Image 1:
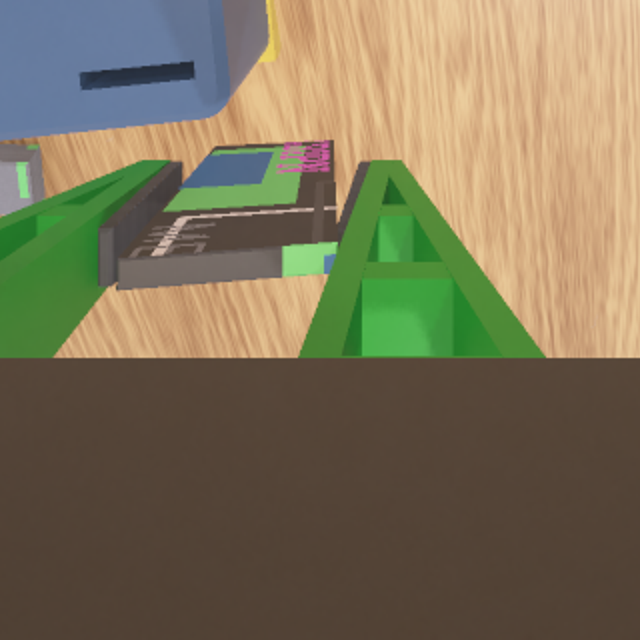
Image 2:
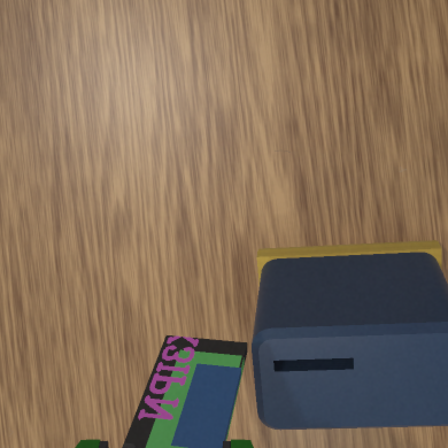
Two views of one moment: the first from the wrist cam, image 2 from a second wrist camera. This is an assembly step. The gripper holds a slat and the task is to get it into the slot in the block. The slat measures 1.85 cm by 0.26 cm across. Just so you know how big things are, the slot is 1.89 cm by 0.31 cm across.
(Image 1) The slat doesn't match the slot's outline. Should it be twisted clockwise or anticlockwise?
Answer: anticlockwise

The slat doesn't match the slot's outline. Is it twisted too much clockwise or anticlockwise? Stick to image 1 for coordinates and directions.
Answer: clockwise

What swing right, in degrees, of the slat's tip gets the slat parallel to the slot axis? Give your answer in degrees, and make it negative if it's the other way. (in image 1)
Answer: 5.0

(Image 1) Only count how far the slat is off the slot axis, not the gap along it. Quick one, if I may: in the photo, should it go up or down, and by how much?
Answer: Up, 10 mm

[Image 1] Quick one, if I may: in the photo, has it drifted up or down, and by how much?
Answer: Down, 10 mm

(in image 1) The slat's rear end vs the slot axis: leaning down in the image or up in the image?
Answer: Up

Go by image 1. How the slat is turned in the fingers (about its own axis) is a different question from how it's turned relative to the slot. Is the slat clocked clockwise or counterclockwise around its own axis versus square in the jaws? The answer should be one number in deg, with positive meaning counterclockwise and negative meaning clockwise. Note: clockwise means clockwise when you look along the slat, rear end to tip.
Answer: 1.4
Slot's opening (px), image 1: [137, 75]
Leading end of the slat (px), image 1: [275, 151]
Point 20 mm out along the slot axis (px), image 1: [88, 114]
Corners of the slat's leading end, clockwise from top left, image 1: [215, 145], [333, 139], [333, 156], [215, 162]
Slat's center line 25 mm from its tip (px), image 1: [261, 186]
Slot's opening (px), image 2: [313, 364]
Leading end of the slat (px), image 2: [206, 342]
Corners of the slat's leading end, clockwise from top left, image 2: [166, 334], [247, 342], [247, 350], [167, 343]
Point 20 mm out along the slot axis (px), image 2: [315, 418]
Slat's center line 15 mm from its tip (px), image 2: [191, 392]
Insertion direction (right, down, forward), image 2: [0.07, -0.29, 0.95]
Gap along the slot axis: 9 mm
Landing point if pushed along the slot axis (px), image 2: [211, 322]
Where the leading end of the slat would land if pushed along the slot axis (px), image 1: [283, 131]
